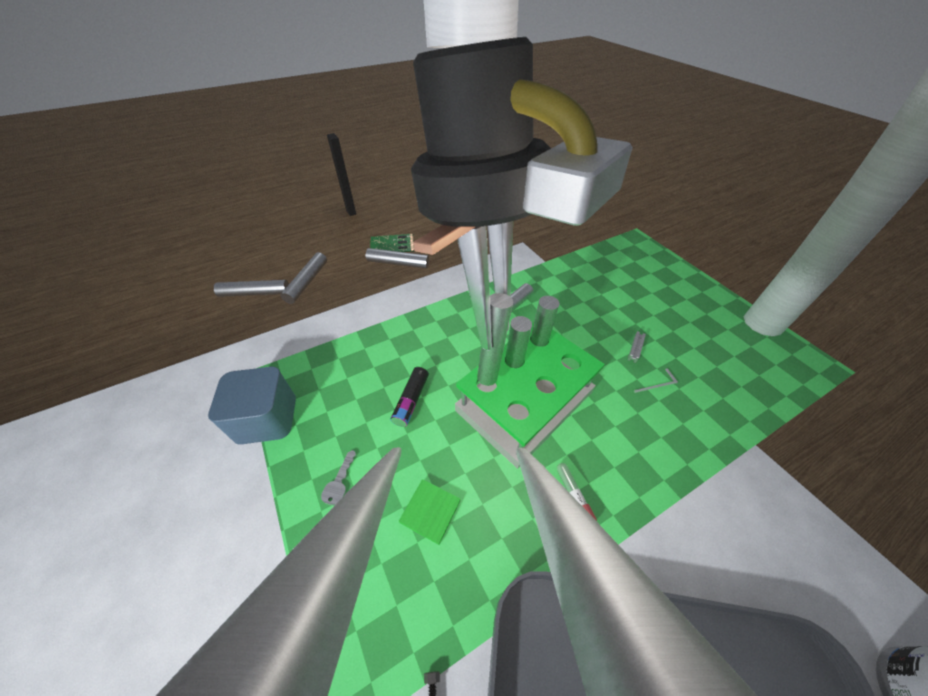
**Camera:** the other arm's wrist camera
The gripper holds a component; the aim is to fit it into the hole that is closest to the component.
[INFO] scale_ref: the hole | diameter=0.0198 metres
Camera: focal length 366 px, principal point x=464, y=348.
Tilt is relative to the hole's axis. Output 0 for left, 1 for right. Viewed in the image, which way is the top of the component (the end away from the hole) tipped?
1
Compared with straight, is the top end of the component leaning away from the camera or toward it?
Away
